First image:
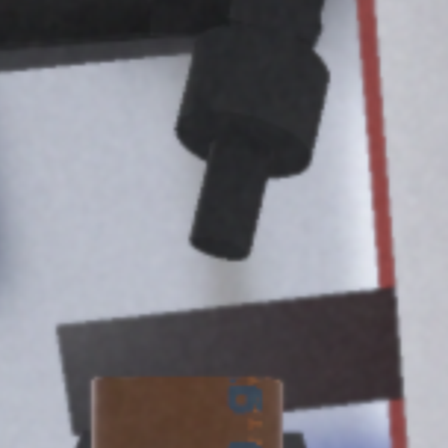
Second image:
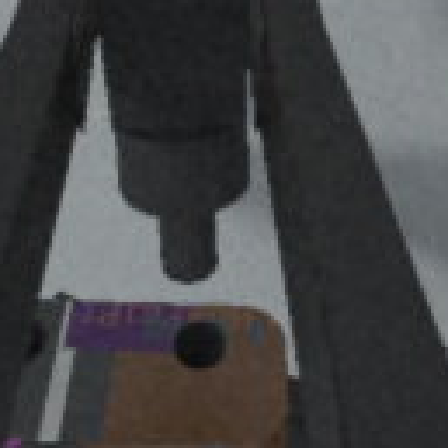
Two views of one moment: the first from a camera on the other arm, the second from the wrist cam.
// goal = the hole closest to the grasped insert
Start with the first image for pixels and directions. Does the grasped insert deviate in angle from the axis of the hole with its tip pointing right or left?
Left
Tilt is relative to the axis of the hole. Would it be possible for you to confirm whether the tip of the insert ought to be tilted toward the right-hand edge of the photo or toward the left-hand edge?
It ought to be tilted toward the right-hand edge.
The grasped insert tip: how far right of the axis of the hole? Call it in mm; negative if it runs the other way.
-0.3
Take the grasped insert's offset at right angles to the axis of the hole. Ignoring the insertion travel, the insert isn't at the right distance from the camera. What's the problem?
It's too far from the camera.
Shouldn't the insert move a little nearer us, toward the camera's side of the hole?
Yes
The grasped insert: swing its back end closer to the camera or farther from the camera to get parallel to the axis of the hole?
Closer
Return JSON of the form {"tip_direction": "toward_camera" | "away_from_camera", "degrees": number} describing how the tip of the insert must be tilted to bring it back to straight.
{"tip_direction": "away_from_camera", "degrees": 4}
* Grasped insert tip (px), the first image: [219, 249]
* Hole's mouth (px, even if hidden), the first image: [220, 385]
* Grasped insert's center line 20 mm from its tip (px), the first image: [246, 134]
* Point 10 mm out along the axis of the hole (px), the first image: [220, 323]
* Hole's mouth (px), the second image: [199, 344]
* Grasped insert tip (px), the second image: [189, 265]
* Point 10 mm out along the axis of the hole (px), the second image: [199, 309]
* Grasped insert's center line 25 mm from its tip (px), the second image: [182, 143]
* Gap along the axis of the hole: 22.2 mm
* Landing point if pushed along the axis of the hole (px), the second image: [190, 345]
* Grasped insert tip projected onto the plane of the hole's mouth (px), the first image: [218, 386]
